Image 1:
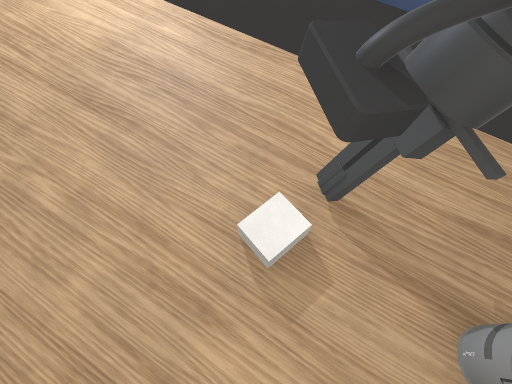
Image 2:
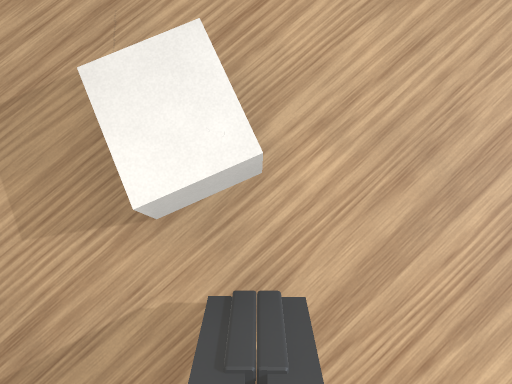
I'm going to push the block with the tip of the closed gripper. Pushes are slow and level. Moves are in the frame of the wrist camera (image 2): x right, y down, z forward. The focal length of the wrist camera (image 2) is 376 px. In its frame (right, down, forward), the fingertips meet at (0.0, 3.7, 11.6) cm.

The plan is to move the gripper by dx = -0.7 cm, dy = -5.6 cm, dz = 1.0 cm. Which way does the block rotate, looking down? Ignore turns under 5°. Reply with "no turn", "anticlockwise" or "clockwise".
anticlockwise

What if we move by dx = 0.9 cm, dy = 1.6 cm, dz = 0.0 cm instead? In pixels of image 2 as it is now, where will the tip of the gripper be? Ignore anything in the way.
(286, 365)

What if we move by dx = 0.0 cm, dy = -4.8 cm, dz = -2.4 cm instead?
(256, 148)

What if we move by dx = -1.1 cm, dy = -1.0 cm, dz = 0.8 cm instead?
(223, 276)
